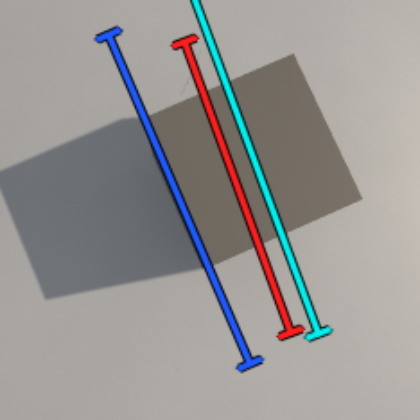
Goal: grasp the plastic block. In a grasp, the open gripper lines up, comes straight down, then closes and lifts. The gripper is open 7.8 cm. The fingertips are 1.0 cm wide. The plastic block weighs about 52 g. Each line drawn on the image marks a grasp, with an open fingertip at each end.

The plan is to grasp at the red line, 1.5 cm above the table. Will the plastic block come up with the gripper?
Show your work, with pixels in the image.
Open fingertips: [184, 41] and [290, 332]
Way in: clear.
The fingers overlap it by 3.5 cm from their tips.
Width at the pads: 3.3 cm
Once gripped, the pads press on it head-on.
Weight: about 52 g
Center of mass: [242, 174], 0.1 cm horizontally from the middle of where it's gripped
The pads can hold that.
Answer: Yes
